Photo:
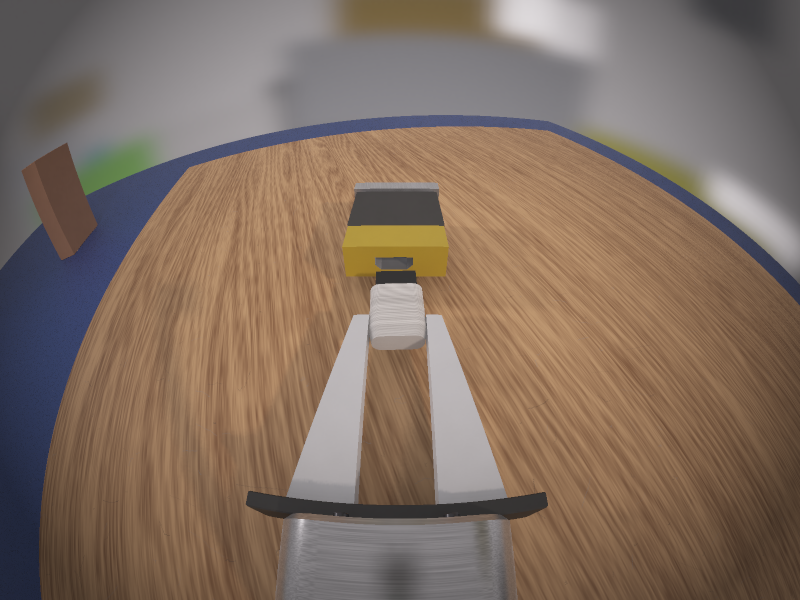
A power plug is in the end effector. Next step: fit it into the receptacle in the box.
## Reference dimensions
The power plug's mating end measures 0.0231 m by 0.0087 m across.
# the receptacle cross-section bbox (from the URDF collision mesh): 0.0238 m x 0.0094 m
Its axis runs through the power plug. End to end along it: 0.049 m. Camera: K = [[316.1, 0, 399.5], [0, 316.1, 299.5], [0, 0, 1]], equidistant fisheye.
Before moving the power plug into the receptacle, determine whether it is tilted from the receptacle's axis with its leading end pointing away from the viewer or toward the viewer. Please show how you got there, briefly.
If it were straight, the power plug would be seen about 38° from end-on
It's seen about 42° from end-on
Its tail end leans 42 - 38 = 4° away from the viewer, so its leading end points toward the viewer
Answer: toward
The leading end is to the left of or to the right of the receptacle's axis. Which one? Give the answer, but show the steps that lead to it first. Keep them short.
Leading end at (395, 276), receptacle at (394, 263)
Gap along the axis ≈ 12.9 mm
Pushed straight in, it lands at (396, 263)
Its miss has a component of 2.0 px to the right
Scale that way ≈ 1.6 px/mm
Offset = 2.0 / 1.6 = 1.2 mm
Answer: right
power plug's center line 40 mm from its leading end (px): (397, 329)
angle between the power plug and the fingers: 4°
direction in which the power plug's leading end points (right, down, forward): [-0.03, -0.73, 0.69]
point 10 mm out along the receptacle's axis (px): (393, 273)
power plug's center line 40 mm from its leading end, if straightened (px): (395, 325)
